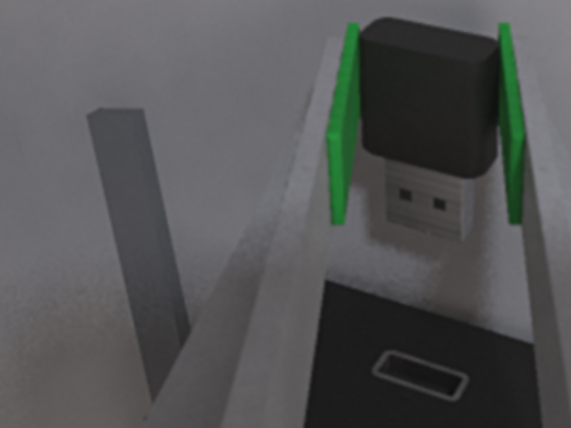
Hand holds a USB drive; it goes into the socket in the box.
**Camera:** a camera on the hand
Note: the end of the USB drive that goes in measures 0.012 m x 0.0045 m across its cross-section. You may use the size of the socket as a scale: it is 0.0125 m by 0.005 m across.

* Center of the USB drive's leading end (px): (429, 223)
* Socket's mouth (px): (420, 375)
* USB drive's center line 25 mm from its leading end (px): (428, 70)
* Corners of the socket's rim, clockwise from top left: (389, 353), (464, 377), (452, 397), (376, 372)
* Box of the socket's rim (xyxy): [376, 353, 464, 397]
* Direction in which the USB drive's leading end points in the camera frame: [0.00, 0.91, 0.42]
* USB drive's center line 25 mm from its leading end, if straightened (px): (444, 62)
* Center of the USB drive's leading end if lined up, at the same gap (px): (434, 222)
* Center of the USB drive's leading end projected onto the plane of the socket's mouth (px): (415, 377)
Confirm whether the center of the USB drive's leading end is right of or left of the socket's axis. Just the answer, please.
Left
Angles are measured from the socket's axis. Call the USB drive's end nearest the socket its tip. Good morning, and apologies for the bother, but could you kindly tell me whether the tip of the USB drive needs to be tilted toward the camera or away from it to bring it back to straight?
Toward
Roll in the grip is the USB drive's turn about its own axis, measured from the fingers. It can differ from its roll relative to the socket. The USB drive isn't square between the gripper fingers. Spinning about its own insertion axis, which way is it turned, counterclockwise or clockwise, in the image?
clockwise
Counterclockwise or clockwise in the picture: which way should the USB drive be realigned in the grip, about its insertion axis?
counterclockwise
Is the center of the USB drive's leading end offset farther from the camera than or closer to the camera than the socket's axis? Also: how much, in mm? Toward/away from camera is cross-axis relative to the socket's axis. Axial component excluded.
Closer, 0.6 mm
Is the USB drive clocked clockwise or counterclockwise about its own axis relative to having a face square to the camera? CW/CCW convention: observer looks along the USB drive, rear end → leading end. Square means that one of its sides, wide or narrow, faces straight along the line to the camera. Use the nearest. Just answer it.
Clockwise
